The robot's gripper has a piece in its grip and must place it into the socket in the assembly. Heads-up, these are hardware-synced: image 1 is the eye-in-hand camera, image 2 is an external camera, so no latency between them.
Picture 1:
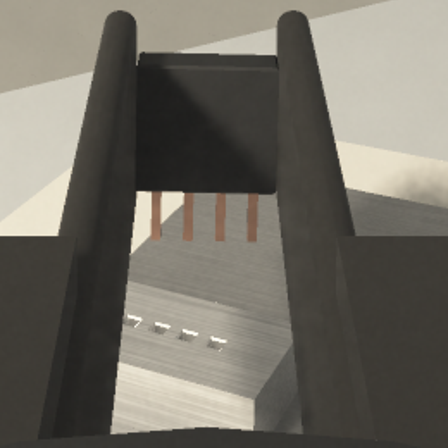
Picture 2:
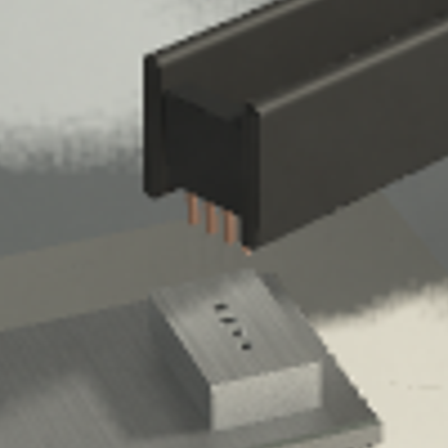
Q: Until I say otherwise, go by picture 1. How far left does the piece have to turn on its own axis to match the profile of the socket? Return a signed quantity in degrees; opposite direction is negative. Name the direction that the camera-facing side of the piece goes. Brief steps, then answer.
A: Across its leading end, its midline runs from (151, 237) to (256, 240)
Matched to the socket, that would run from (156, 227) to (252, 250)
So it's rolled about 24° right
Answer: 24
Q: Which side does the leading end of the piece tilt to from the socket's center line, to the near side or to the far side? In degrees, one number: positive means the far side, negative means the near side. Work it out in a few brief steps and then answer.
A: If it were straight, the piece would be seen about 62° from end-on
It's seen about 63° from end-on
Its upper end leans 63 - 62 = 1° to the far side, so its leading end points to the near side
Answer: -1
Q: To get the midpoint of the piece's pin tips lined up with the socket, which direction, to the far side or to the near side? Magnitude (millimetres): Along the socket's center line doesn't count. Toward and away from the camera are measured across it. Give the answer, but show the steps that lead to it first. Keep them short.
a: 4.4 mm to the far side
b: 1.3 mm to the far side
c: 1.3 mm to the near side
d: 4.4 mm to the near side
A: Picture 1: leading end at (203, 238), socket at (172, 332)
Picture 2: leading end at (220, 236), socket at (232, 325)
Let g be the gap along the axis, d the offset away from picture 1's camera, and s the offset to the right in picture 1
s ≈ 3.3 mm
In picture 1 it looks 9.5 mm out along the axis: 0.85 g + 0.52 d - 0.01 s = 9.5
In picture 2 it looks 12.0 mm out along the axis: 0.85 g - 0.37 d + 0.39 s = 12.0
Solving: g = 12.0 mm, d = -1.3 mm
Answer: b
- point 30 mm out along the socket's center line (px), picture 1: (175, 77)
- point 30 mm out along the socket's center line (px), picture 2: (226, 132)
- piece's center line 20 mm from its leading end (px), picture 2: (214, 106)
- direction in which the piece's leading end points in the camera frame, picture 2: [-0.01, 0.86, 0.51]
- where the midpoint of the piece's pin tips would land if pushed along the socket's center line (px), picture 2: (222, 312)
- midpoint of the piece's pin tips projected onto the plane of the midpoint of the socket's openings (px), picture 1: (202, 339)
